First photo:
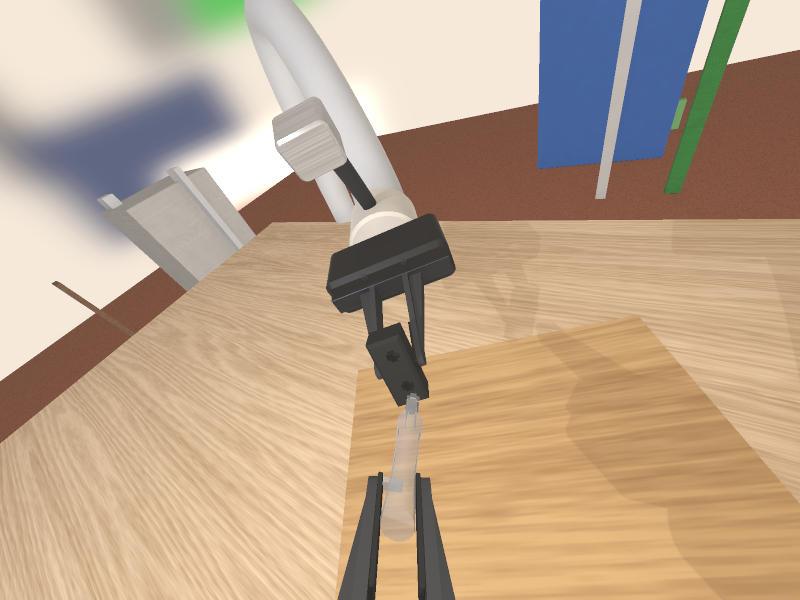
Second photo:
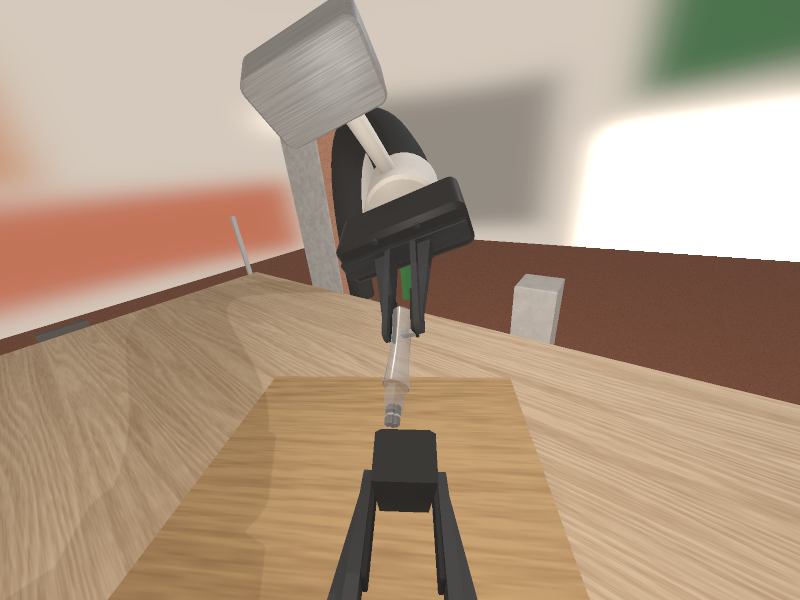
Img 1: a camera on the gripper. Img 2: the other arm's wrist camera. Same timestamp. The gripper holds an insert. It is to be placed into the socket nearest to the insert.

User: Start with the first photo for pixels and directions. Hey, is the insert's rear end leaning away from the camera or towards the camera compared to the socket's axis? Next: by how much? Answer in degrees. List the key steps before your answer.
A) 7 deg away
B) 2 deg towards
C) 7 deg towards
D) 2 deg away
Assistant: If it were straight, the insert would be seen about 42° from end-on
It's seen about 40° from end-on
Its rear end leans 42 - 40 = 2° towards the camera, so its leading end points away from the camera
=> B

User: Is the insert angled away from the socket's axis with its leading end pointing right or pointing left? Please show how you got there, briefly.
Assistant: Leading end at x=413, y=397
50 mm back along its center line: x=401, y=488
If it were straight, that would be at x=413, y=493
The difference has a component of 11.6 px left
At about 2.69 px/mm, that's 11.6 / 2.69 = 4.3 mm
Its rear end leans asin(4.3 / 50) = 5° that way, so its leading end points right
=> Right

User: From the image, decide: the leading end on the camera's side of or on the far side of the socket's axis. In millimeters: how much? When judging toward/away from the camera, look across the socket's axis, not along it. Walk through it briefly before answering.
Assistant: The first photo: leading end at x=413, y=397, socket at x=407, y=386
The second photo: leading end at x=391, y=425, socket at x=400, y=458
Let g be the gap along the axis, d the offset away from the first photo's camera, and s the offset to the right in the first photo
s ≈ 3.2 mm
In the first photo it looks 6.0 mm out along the axis: 0.64 g + 0.77 d - 0.01 s = 6.0
In the second photo it looks 12.7 mm out along the axis: 0.96 g - 0.26 d - 0.11 s = 12.7
Solving: g = 12.8 mm, d = -2.8 mm
=> Camera's side, 2.8 mm

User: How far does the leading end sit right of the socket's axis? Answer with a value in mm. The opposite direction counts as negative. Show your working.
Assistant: Leading end at x=413, y=397, socket at x=407, y=386
Gap along the axis ≈ 12.8 mm
Pushed straight in, it lands at x=413, y=382
Its miss has a component of 5.6 px right
Scale that way ≈ 1.74 px/mm
Offset = 5.6 / 1.74 = 3.2 mm
=> 3.2

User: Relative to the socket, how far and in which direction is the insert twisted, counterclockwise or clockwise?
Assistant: It's twisted 24° clockwise.
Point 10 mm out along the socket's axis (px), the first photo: x=407, y=398
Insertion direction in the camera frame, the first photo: [0.04, -0.40, 0.92]
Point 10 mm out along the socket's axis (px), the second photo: x=400, y=433
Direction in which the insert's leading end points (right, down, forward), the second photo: [-0.09, 0.75, -0.66]
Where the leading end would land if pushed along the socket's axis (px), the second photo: x=390, y=456

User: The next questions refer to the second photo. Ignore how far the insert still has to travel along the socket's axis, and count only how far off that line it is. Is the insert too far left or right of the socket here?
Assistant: left
